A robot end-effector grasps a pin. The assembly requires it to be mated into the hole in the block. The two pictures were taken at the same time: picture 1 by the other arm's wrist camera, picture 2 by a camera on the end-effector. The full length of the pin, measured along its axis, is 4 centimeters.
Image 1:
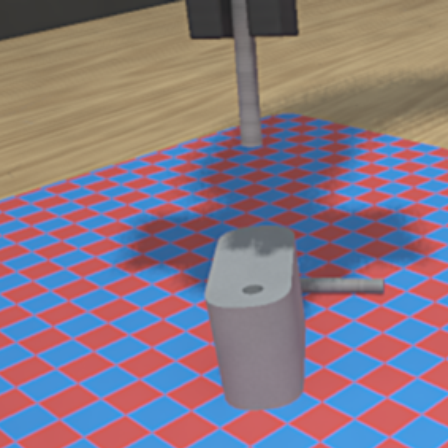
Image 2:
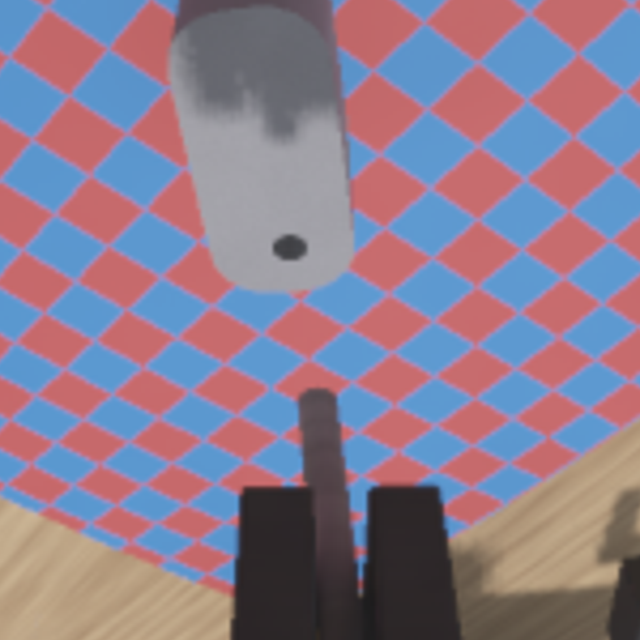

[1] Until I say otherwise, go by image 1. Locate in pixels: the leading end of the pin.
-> [251, 144]
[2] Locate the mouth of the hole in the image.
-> [252, 289]
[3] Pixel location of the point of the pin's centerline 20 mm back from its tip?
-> [246, 58]
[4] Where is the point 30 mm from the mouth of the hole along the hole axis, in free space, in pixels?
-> [235, 180]
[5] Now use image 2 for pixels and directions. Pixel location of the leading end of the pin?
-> [317, 400]
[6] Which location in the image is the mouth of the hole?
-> [290, 248]
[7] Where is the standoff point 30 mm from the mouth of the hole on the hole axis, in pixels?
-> [288, 394]
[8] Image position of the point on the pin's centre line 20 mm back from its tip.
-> [330, 524]
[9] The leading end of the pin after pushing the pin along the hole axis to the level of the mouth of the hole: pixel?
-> [314, 215]
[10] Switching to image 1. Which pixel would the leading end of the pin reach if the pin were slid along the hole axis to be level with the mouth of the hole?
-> [271, 277]
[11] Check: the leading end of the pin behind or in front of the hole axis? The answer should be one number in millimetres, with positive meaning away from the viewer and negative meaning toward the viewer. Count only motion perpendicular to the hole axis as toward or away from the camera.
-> 5.6
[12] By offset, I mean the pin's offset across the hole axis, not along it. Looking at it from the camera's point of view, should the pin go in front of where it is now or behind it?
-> front
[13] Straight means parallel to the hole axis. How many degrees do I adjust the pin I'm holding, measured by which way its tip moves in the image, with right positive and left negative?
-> 5°
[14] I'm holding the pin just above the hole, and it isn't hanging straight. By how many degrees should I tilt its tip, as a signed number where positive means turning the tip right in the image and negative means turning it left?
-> 5°
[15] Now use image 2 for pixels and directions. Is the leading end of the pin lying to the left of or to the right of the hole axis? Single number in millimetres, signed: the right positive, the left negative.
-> 3.8
